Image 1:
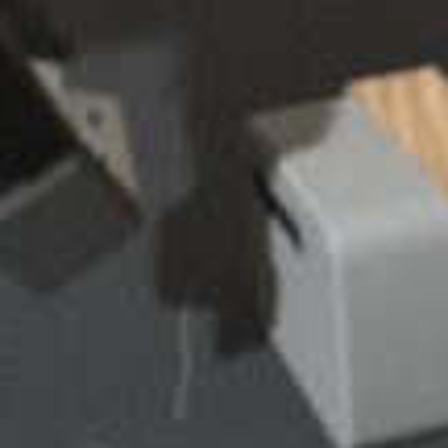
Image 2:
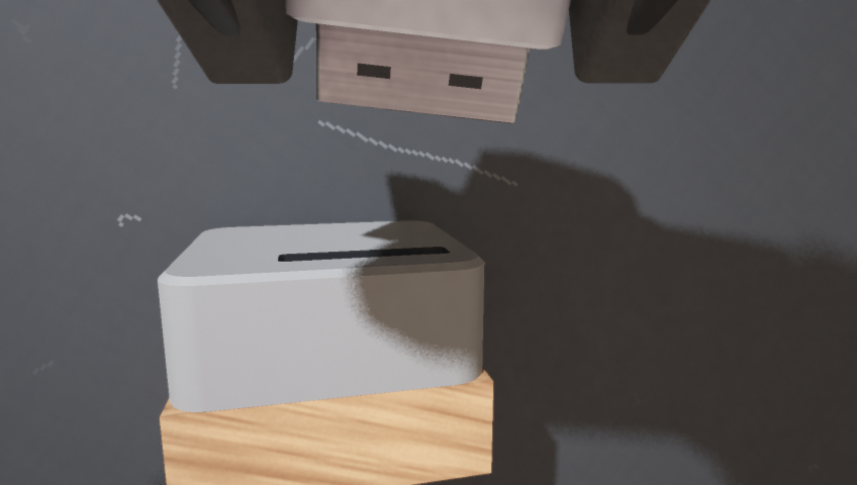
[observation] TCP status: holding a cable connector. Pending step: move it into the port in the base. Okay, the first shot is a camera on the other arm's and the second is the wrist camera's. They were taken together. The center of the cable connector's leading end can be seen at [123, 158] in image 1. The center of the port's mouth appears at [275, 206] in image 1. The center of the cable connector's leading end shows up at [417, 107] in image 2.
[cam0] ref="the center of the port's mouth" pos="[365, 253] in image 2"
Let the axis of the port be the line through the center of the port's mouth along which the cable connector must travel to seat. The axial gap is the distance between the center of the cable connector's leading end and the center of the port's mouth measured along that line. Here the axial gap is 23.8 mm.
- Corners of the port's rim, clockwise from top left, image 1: [250, 157], [300, 227], [303, 259], [253, 186]
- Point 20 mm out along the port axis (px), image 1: [162, 230]
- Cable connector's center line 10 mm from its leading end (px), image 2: [424, 35]
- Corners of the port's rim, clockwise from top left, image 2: [278, 254], [443, 246], [451, 253], [277, 262]
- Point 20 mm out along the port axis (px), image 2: [362, 134]
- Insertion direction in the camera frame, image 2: [0.00, 0.98, 0.20]
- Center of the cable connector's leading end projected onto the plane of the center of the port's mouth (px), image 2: [417, 267]
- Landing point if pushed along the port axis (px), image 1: [258, 131]
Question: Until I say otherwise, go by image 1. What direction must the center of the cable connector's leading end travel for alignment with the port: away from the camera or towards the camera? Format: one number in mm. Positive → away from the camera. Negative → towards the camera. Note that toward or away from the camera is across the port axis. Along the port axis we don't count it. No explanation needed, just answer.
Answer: -0.8
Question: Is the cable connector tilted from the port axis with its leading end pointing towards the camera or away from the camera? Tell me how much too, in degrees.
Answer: Away, 9°
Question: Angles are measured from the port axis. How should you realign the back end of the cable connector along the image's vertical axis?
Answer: Tilt it down
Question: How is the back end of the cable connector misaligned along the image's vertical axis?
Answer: Tilted up
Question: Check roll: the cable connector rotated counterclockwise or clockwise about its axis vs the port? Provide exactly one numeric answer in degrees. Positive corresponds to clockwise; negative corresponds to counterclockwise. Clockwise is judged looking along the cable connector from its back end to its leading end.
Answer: 14
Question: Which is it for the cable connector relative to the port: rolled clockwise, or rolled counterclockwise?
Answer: Clockwise
